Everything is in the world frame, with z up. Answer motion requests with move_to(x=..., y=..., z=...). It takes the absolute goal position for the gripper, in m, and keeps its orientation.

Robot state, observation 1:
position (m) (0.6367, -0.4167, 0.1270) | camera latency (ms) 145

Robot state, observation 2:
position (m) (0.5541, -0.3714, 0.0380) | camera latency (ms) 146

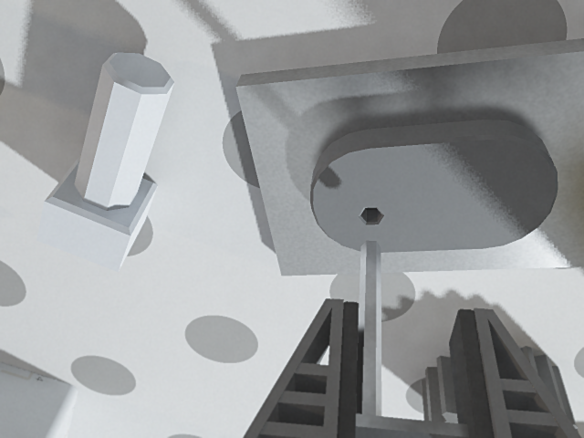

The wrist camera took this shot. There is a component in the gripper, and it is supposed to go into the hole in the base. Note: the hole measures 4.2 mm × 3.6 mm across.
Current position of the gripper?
(0.5541, -0.3714, 0.0380)
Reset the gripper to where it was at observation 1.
move_to(x=0.6367, y=-0.4167, z=0.1270)
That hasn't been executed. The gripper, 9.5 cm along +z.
move_to(x=0.5541, y=-0.3714, z=0.1330)
